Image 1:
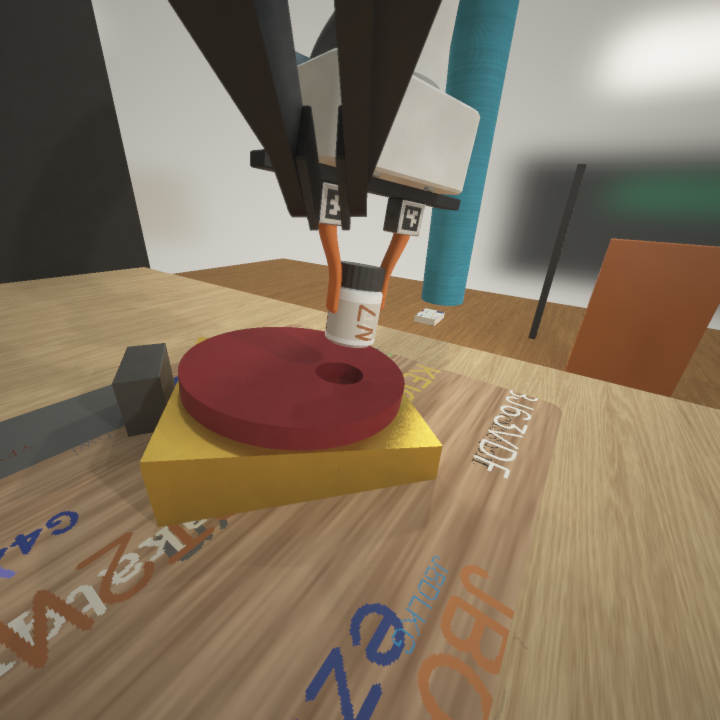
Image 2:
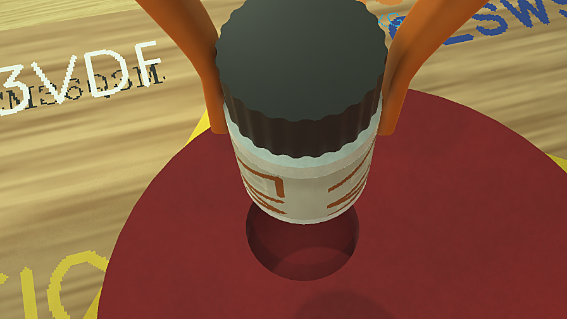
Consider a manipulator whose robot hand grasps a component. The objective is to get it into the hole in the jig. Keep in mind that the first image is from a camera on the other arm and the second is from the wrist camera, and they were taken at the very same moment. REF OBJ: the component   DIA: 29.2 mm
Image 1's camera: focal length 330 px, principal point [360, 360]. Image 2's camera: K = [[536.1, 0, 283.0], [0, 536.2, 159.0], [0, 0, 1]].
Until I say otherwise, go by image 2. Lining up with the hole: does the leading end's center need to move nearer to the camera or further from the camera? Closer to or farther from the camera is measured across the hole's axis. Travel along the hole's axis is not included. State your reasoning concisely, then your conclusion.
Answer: Image 2: leading end at [304, 168], hole at [302, 225]
Image 1: leading end at [349, 340], hole at [339, 372]
Let g be the gap along the axis, d the offset away from image 2's camera, and s the offset to the right in image 2
s ≈ -0.7 mm
In image 2 it looks 13.3 mm out along the axis: 0.4 g + 0.92 d + 0.01 s = 13.3
In image 1 it looks 19.3 mm out along the axis: 0.9 g - 0.37 d - 0.23 s = 19.3
Solving: g = 23.1 mm, d = 4.4 mm
Final answer: nearer

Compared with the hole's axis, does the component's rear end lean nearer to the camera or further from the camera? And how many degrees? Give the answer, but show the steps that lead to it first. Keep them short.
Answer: If it were straight, the component would be seen about 30° from end-on
It's seen about 26° from end-on
Its rear end leans 30 - 26 = 4° nearer to the camera, so its leading end points further from the camera
Final answer: nearer, 4°

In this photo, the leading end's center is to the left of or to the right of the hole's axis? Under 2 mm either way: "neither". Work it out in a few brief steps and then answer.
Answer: Leading end at [304, 168], hole at [302, 225]
Gap along the axis ≈ 23.2 mm
Pushed straight in, it lands at [301, 210]
Its miss has a component of 2.5 px to the left
Scale that way ≈ 3.73 px/mm
Offset = 2.5 / 3.73 = 0.7 mm
Final answer: neither

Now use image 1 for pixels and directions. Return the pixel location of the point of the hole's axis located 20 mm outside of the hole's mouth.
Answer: [343, 343]

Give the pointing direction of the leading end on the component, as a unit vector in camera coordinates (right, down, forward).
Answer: [-0.16, 0.93, 0.32]

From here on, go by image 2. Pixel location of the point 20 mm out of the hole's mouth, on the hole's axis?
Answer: [305, 191]

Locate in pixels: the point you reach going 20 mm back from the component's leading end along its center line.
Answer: [303, 123]

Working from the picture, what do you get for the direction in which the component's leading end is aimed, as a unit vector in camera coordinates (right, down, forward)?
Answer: [0.05, 0.46, 0.89]

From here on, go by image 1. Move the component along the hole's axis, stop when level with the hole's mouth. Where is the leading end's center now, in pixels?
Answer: [343, 375]

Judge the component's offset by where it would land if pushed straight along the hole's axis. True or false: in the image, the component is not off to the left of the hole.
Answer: True

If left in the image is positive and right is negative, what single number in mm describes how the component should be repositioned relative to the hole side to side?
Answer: +3.0 mm
